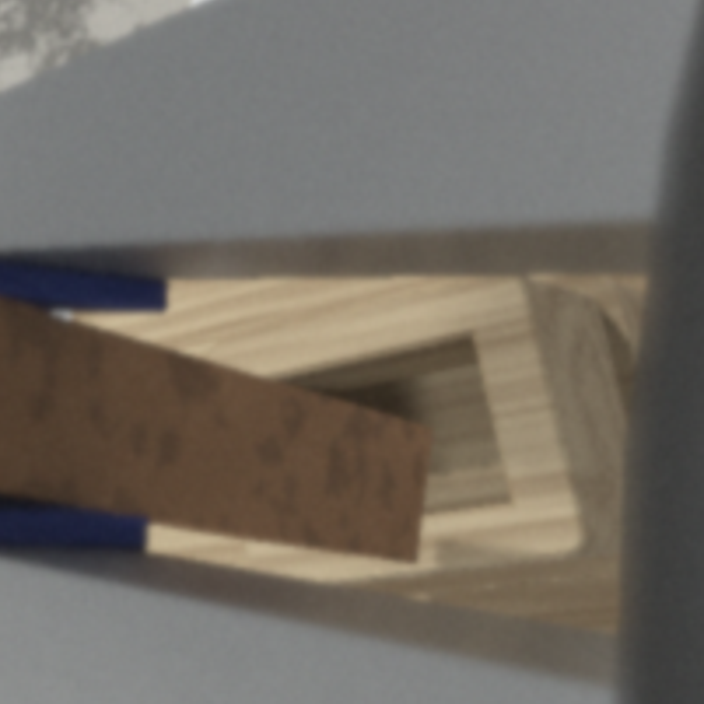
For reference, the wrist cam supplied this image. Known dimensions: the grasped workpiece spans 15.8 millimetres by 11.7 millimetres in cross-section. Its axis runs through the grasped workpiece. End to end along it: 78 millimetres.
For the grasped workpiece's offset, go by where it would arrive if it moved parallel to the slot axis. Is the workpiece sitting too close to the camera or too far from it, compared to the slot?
Too close
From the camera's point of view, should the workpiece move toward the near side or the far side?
Toward the far side.
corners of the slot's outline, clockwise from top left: (263, 381), (470, 335), (509, 502), (294, 533)
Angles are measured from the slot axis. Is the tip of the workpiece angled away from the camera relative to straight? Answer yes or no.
no
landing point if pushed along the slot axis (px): (434, 489)
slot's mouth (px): (379, 438)
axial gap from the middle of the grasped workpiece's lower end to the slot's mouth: 23.2 mm
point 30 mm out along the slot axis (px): (244, 429)
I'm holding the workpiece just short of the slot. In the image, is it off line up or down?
down
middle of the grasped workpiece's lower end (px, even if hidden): (336, 487)
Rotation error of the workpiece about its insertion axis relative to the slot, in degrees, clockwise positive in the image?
+16.0
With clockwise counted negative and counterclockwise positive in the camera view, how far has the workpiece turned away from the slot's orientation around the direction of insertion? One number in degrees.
-16.0°
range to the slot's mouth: 18.2 cm
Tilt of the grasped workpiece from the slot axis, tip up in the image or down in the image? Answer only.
down
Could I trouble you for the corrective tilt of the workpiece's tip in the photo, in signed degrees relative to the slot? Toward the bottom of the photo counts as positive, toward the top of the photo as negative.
-5.5°
